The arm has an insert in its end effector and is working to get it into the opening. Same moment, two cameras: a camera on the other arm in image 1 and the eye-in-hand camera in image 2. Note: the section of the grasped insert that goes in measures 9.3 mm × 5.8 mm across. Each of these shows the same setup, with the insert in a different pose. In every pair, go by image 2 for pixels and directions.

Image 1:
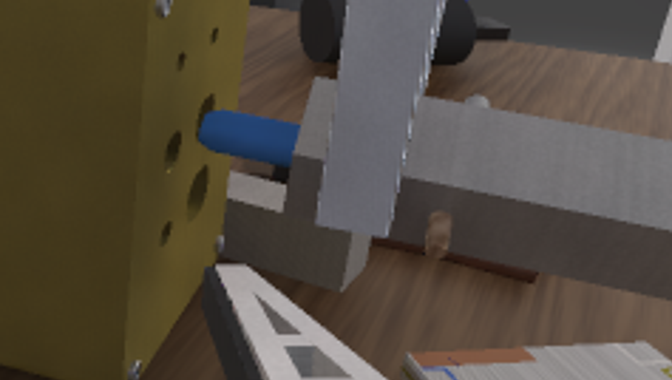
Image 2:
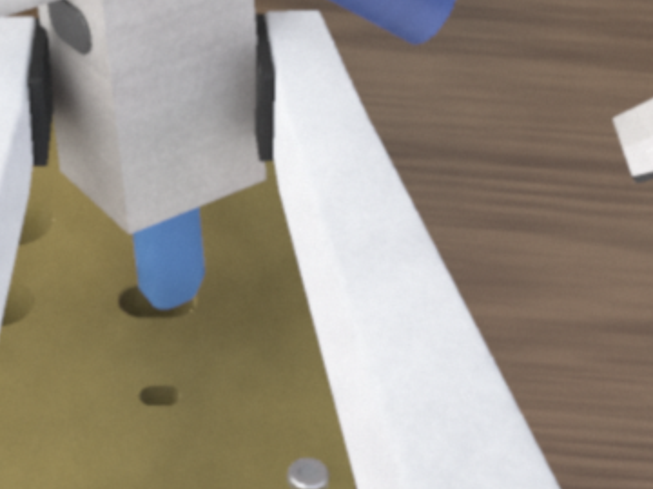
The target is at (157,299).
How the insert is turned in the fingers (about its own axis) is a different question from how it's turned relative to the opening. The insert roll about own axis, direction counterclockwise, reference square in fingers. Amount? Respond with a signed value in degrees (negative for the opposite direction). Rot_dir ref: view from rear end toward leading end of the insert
30
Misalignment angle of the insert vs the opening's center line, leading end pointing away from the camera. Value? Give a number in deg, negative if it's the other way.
-4
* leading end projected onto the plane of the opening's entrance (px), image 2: (174,332)

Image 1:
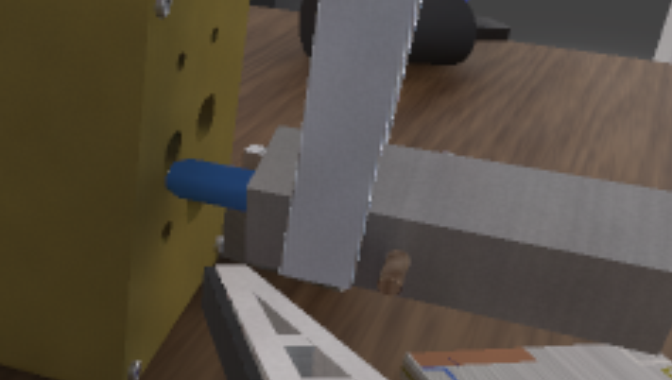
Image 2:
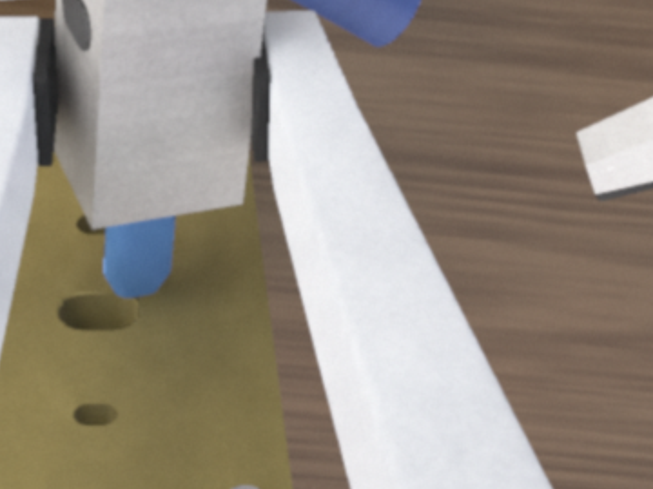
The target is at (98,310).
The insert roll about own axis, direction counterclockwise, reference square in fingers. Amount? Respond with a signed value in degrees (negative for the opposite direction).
19
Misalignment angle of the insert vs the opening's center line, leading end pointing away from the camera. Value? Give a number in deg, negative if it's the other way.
0
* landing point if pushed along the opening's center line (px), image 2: (135,294)

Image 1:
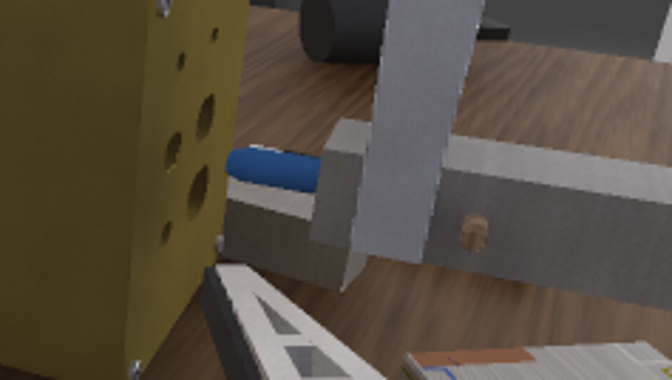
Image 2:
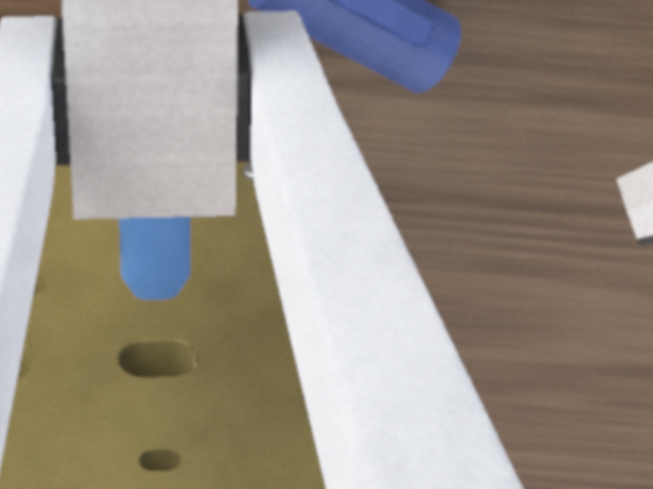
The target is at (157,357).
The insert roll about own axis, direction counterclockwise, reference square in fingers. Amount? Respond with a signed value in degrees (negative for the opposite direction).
0
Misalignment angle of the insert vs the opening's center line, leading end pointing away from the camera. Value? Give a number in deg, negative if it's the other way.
0
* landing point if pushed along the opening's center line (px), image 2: (157,357)

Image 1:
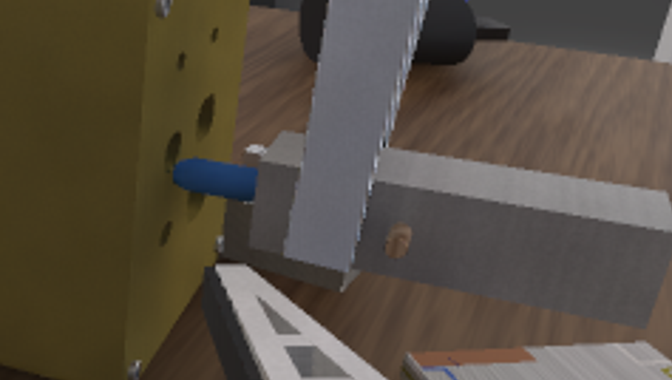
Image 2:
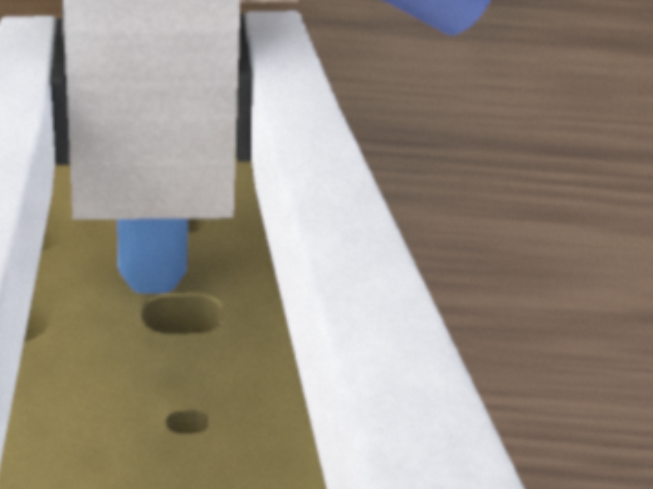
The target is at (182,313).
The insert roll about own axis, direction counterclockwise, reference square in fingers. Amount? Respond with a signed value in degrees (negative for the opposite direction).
0
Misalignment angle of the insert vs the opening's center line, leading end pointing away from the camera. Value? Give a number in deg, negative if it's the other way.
0
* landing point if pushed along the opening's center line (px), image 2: (152,284)

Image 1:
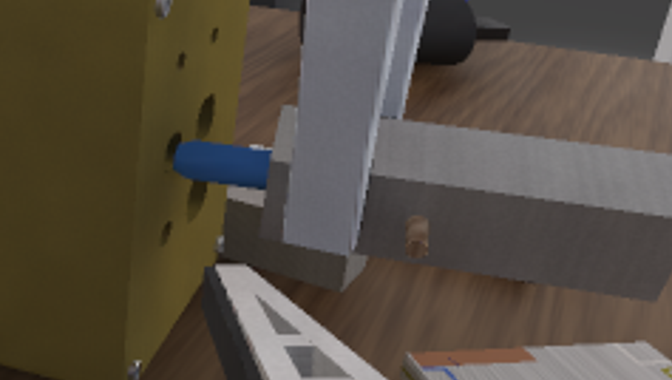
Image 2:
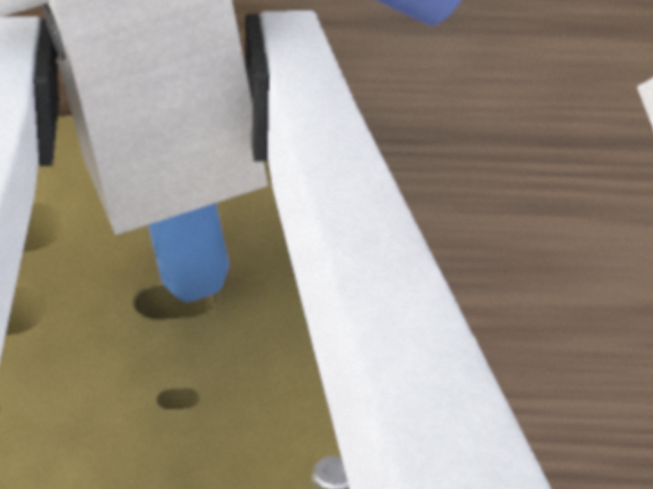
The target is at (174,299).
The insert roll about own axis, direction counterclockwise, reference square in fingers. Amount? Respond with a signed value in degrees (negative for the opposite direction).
14
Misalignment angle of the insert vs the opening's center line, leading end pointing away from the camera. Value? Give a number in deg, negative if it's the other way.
-1
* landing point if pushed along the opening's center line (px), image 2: (200,299)
